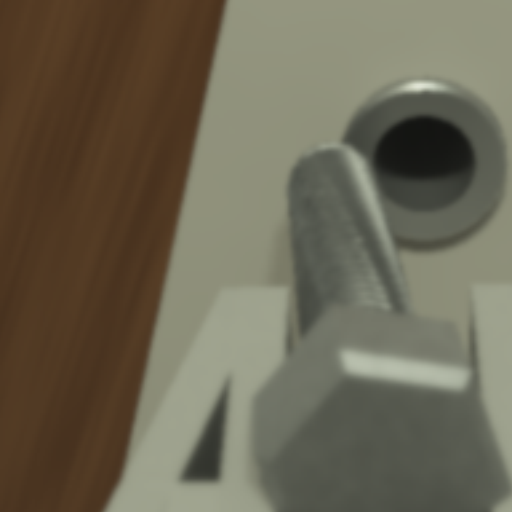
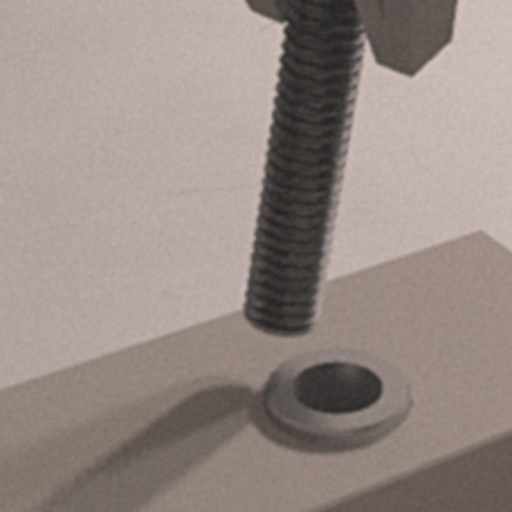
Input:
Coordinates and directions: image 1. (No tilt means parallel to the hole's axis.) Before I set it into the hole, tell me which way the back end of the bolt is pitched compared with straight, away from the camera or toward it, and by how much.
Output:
Toward the camera by 7°
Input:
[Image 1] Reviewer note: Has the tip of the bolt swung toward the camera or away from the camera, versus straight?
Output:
The tip has swung 7° away from the camera.
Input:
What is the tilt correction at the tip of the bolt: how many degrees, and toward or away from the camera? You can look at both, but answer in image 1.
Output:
7° toward the camera
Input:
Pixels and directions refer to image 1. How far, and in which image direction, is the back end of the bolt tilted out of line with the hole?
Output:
5° to the right
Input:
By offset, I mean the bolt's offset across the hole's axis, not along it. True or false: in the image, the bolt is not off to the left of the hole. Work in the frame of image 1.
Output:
False
